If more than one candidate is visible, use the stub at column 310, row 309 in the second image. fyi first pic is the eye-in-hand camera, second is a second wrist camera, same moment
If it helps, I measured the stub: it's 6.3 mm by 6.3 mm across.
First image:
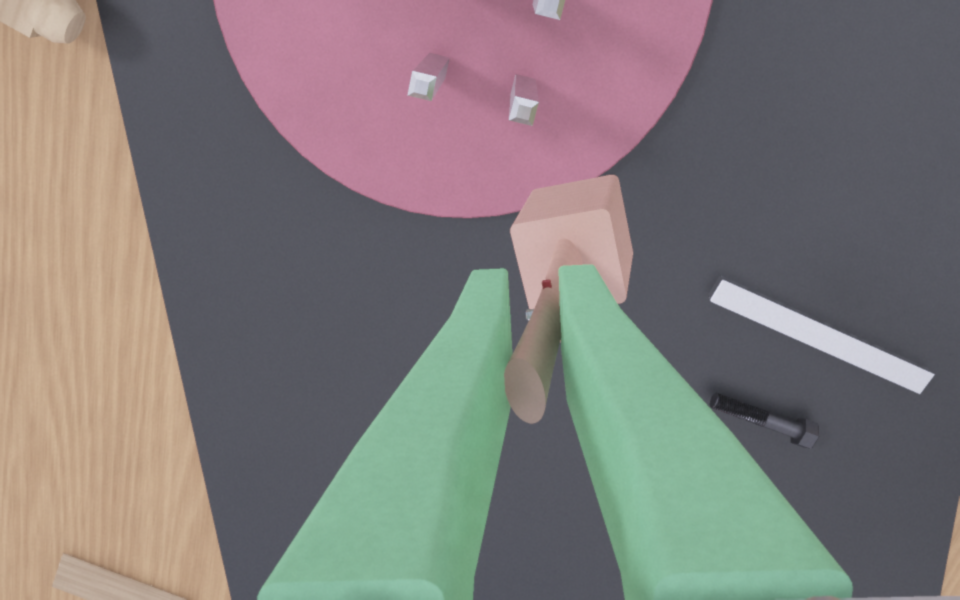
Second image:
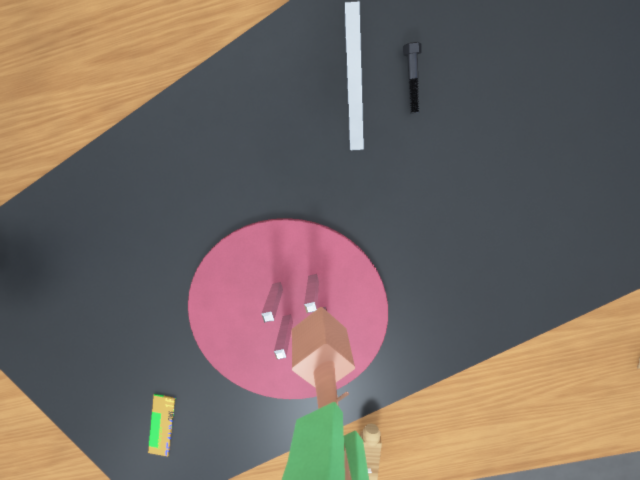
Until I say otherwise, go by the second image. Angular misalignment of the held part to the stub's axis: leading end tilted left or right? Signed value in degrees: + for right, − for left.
-7
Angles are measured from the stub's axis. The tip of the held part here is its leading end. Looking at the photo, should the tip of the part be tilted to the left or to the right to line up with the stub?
To the right.
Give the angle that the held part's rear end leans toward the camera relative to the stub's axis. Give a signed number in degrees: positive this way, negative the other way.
-8
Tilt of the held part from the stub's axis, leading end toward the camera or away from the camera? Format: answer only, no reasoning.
toward
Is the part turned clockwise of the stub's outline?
No.
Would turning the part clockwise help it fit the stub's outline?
Yes.
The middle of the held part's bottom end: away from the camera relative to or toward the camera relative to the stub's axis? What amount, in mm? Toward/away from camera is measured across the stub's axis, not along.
17.4 mm toward
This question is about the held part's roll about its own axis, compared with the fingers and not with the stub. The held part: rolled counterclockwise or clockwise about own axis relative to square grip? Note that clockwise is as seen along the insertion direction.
counterclockwise
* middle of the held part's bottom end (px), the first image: (582, 223)
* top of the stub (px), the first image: (523, 112)
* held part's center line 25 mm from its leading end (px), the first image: (566, 268)
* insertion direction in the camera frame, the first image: [0.04, -0.38, 0.92]
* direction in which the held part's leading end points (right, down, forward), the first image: [0.22, -0.40, 0.89]
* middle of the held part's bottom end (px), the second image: (319, 329)
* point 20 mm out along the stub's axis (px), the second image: (308, 327)
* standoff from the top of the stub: 49.8 mm
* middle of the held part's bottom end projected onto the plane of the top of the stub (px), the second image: (321, 282)
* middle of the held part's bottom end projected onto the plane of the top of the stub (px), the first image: (568, 166)
